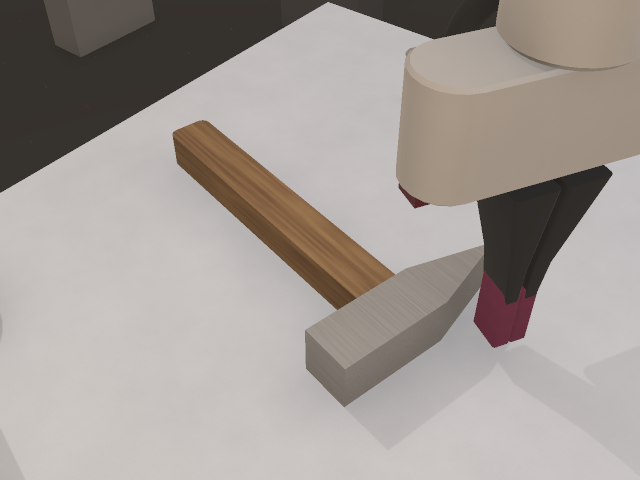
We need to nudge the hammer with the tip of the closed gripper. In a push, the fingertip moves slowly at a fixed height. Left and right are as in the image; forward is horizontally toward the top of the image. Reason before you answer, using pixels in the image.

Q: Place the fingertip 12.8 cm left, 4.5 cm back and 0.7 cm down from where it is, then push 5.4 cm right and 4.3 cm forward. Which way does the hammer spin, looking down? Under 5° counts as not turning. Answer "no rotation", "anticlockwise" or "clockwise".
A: Center of mass: (382, 309)
Path: (250, 409) to (357, 340)
Looking along the push, its line passes 0.4 cm right of the center of mass.
That leaves almost no lever to turn it.
Answer: no rotation
